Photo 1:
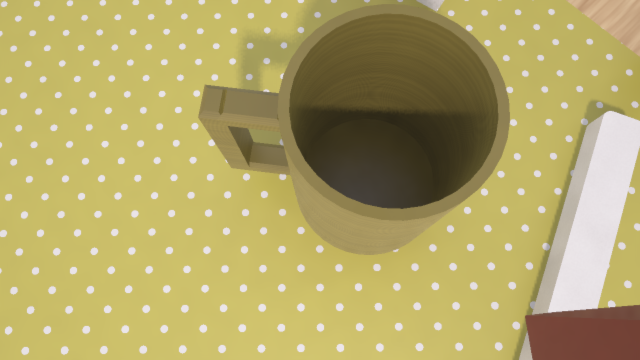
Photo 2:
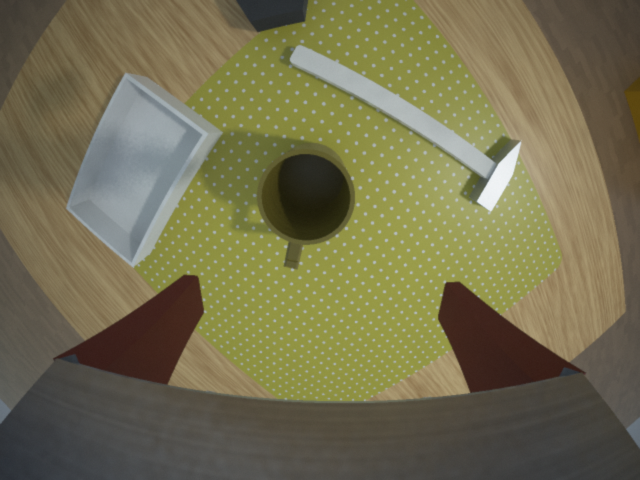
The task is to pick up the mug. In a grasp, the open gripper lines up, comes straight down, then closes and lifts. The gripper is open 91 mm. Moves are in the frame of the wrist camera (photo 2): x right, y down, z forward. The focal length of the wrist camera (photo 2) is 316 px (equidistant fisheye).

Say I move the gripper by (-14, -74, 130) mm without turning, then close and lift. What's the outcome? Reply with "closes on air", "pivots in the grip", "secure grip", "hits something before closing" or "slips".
secure grip

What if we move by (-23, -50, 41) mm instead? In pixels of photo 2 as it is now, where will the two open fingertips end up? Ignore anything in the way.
(190, 182) and (366, 184)

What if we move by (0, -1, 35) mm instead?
(227, 279) and (416, 284)

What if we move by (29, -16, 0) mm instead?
(275, 251) and (505, 255)

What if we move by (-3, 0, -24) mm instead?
(167, 303) and (461, 312)
